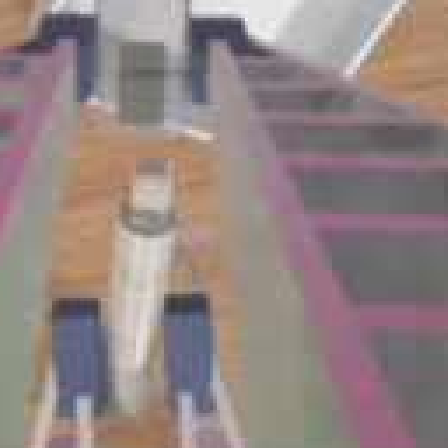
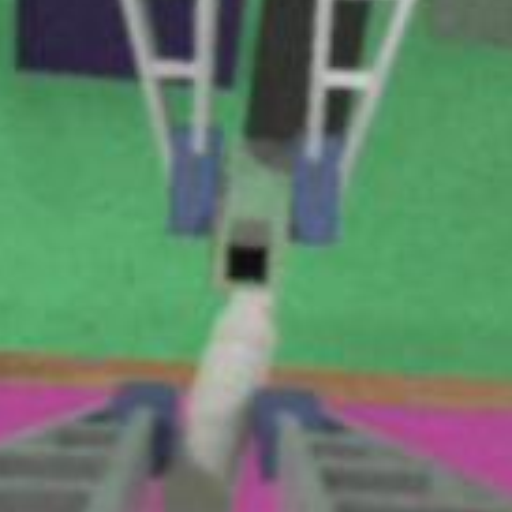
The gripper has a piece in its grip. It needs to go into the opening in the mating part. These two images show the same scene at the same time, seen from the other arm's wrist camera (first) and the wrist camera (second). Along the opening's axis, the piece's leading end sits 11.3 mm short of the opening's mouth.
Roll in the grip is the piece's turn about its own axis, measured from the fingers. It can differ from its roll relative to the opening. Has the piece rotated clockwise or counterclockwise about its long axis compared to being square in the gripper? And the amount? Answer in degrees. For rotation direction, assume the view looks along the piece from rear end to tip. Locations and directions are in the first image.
Hard to tell from this view: probably between 22° clockwise and 6° counterclockwise. A closer look or another angle would help.
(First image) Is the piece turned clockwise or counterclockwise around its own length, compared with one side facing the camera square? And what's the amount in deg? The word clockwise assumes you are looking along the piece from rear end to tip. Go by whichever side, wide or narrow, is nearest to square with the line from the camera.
Hard to tell from this view: probably between 13° clockwise and 21° counterclockwise. I'd look again from closer, or from another side.
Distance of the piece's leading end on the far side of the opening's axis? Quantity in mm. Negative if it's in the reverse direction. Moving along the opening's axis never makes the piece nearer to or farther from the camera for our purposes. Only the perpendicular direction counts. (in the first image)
1
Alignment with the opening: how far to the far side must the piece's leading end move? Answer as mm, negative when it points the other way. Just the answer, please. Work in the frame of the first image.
-1
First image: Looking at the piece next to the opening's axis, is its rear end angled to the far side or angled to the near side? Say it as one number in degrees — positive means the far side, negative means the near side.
-2
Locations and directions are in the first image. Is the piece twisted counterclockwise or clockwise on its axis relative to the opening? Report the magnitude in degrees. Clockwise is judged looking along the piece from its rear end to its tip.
Can't tell exactly from this view: somewhere between 21° clockwise and 7° counterclockwise. I'd look again from closer, or from another side.
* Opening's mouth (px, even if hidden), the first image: [141, 109]
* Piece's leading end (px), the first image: [153, 165]
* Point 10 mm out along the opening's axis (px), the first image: [139, 162]
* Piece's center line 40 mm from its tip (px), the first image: [129, 352]
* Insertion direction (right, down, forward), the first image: [0.02, -0.86, -0.51]
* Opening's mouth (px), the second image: [246, 264]
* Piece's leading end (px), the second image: [254, 304]
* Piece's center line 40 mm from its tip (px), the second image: [207, 455]
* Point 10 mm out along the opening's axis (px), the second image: [241, 295]
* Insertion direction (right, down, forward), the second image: [0.09, -0.54, 0.84]
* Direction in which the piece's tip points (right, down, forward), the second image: [0.17, -0.50, 0.85]
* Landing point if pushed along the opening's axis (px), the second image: [259, 269]
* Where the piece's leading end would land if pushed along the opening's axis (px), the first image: [155, 106]
